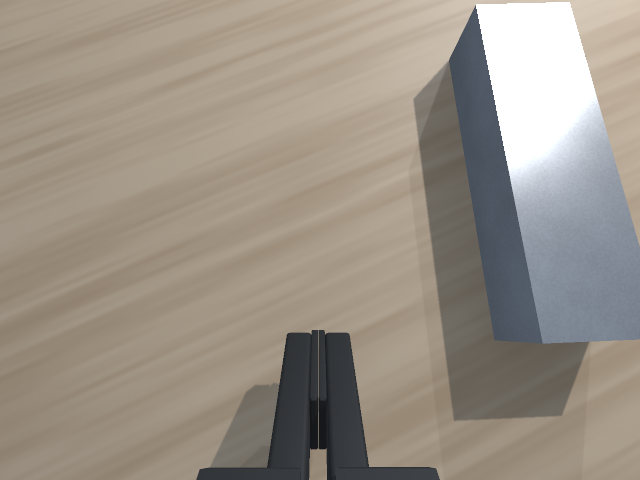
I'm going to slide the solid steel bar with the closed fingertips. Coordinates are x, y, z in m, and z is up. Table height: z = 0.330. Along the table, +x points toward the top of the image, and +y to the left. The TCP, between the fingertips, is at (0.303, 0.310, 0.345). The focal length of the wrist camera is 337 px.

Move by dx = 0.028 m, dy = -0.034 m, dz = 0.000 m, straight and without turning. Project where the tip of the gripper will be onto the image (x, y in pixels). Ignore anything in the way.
(418, 266)

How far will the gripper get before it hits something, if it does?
All the way
